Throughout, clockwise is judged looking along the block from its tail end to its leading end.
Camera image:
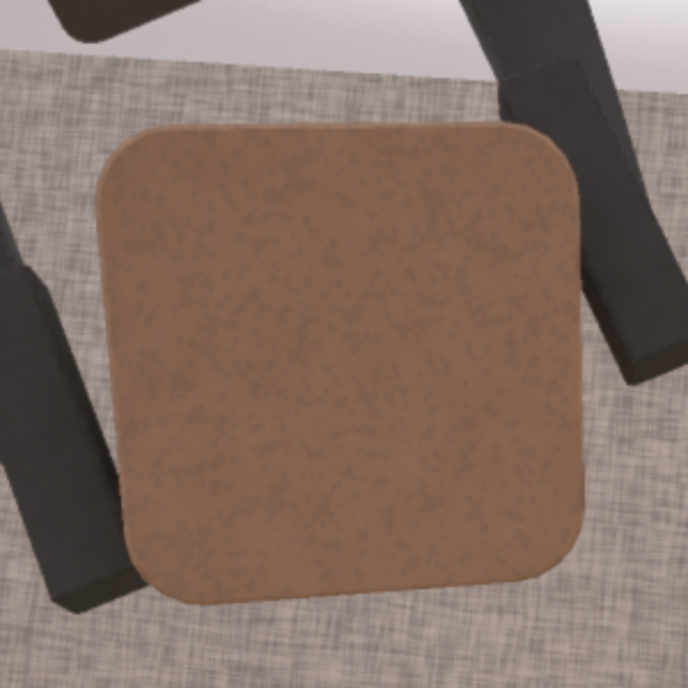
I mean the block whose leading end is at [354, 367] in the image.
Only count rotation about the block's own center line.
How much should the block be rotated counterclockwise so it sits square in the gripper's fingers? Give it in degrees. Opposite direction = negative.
-19
